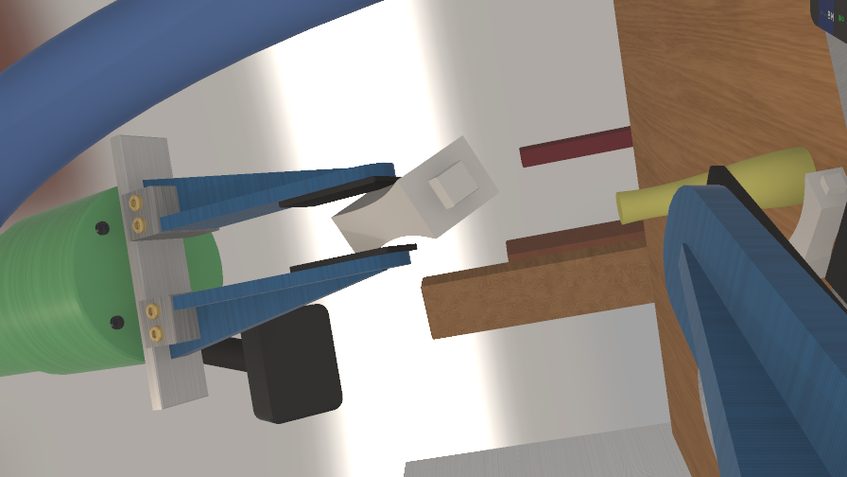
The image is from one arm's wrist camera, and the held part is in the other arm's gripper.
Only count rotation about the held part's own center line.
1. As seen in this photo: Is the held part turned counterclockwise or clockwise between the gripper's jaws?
counterclockwise
